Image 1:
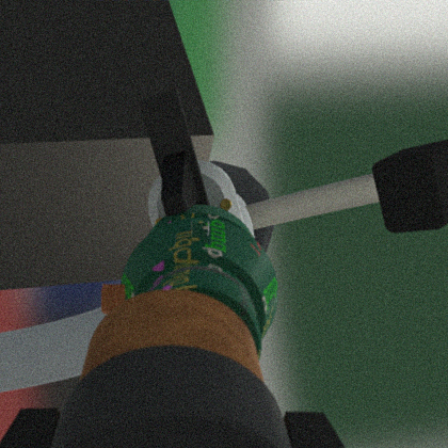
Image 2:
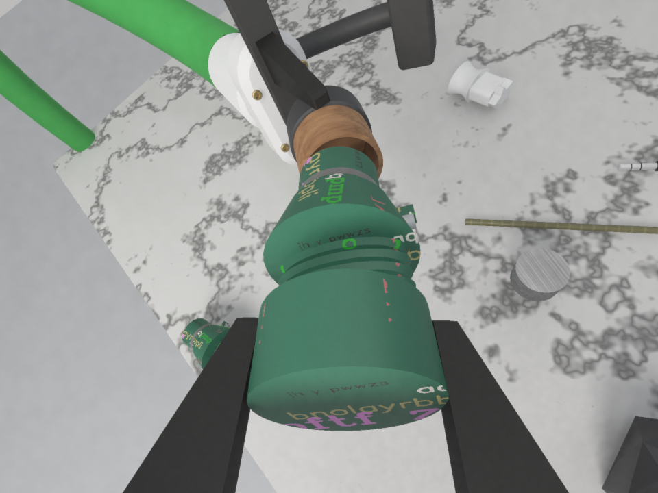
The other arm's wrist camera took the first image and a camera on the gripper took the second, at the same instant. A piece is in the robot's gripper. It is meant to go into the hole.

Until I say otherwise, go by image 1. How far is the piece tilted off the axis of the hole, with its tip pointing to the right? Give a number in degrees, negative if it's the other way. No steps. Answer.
-3
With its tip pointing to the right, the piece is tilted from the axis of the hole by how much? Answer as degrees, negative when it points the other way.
-3
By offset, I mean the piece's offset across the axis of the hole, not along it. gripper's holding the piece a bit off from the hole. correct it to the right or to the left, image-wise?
to the left
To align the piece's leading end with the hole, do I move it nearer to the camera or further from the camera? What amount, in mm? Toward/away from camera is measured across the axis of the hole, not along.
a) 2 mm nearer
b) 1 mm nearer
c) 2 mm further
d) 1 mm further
a
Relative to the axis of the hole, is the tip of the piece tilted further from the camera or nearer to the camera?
nearer
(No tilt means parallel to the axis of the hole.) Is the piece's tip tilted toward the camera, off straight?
Yes.
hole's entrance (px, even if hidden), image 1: (171, 365)
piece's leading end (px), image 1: (195, 347)
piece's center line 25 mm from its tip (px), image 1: (197, 313)
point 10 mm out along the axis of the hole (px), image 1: (171, 340)
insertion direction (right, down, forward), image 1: [-0.02, 0.43, -0.90]
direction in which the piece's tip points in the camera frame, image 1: [-0.08, 0.27, -0.96]
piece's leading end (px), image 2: (338, 178)
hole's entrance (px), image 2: (342, 171)
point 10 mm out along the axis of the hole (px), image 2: (347, 185)
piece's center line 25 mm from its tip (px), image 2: (340, 224)
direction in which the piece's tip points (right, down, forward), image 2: [0.00, -0.75, 0.66]
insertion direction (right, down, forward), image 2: [-0.19, -0.73, 0.65]
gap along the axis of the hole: 11 mm
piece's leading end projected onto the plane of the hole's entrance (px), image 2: (333, 163)
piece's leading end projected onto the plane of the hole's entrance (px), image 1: (197, 374)
